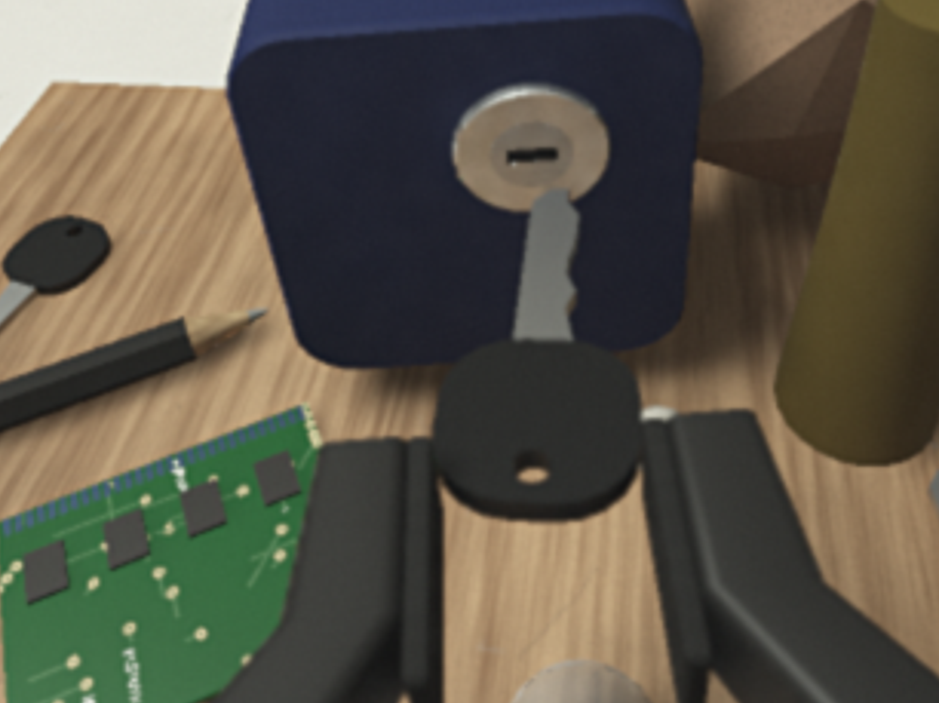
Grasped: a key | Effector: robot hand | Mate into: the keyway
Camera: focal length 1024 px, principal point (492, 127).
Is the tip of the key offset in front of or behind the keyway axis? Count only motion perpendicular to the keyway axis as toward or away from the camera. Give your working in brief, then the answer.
Tip at (560, 194), keyway at (532, 155)
Gap along the axis ≈ 17.2 mm
Pushed straight in, it lands at (550, 120)
Its miss has a component of 32.1 px toward the viewer
Scale that way ≈ 4.87 px/mm
Offset = 32.1 / 4.87 = 6.6 mm
Final answer: In front
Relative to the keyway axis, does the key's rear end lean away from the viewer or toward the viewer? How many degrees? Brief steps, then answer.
If it were straight, the key would be seen about 43° from end-on
It's seen about 37° from end-on
Its rear end leans 43 - 37 = 6° toward the viewer, so its tip points away from the viewer
Final answer: Toward, 6°
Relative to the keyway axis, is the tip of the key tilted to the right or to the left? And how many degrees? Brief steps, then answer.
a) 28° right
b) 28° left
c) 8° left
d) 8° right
Tip at (560, 194)
50 mm back along its center line: (531, 487)
If it were straight, that would be at (604, 514)
The difference has a component of 68.4 px to the left
At about 9.6 px/mm, that's 68.4 / 9.6 = 7.1 mm
Its rear end leans asin(7.1 / 50) = 8° that way, so its tip points to the right
Final answer: d
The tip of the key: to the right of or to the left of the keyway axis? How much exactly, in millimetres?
Right, 3.6 mm
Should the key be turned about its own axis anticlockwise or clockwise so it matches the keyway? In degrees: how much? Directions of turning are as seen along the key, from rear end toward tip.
Clockwise, 1°
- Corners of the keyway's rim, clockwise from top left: (505, 150), (557, 146), (558, 160), (506, 163)
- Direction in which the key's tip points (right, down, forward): [0.12, -0.55, 0.83]
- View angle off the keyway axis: 40°
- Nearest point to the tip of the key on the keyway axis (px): (540, 230)
